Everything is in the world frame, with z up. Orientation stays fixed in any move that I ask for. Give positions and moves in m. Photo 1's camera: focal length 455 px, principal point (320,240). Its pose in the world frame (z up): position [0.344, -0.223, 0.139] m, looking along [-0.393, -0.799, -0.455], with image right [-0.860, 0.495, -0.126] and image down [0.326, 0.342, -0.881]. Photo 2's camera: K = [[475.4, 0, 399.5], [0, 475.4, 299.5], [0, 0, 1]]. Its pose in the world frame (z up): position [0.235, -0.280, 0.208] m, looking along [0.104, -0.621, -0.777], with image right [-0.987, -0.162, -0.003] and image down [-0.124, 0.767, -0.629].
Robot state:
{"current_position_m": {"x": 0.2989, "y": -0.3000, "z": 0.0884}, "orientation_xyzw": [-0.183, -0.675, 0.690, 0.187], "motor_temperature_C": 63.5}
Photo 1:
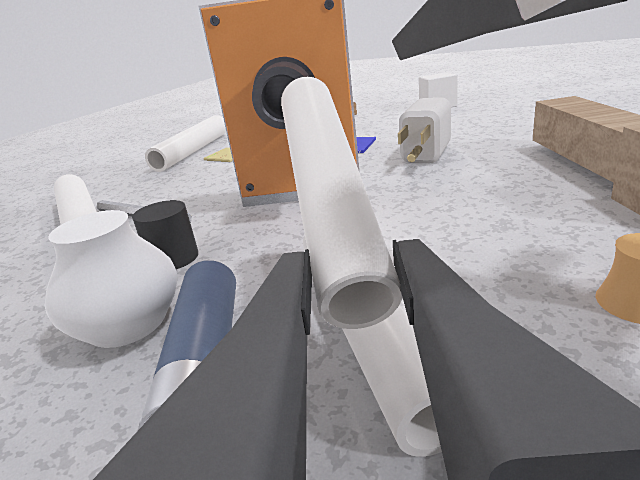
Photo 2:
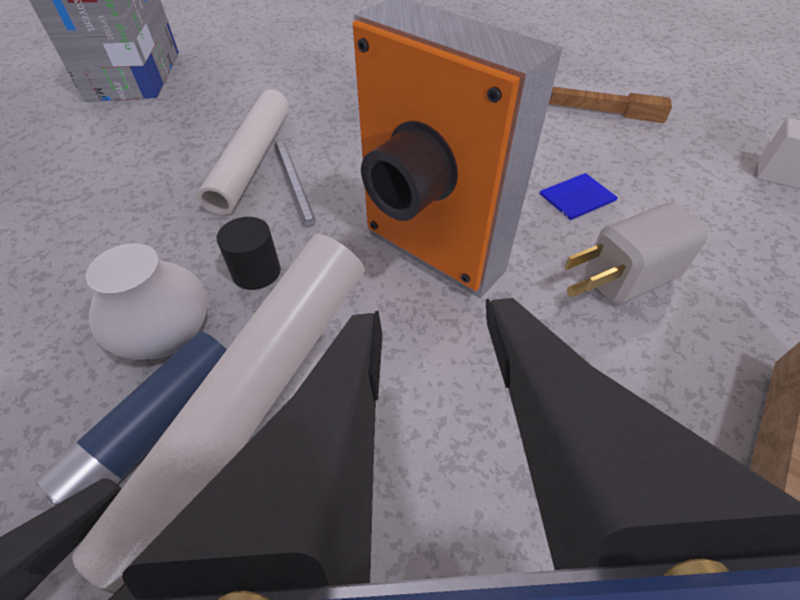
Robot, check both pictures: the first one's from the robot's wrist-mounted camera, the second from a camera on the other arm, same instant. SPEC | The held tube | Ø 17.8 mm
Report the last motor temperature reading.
63.5 C

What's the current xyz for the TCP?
{"x": 0.2989, "y": -0.3000, "z": 0.0884}
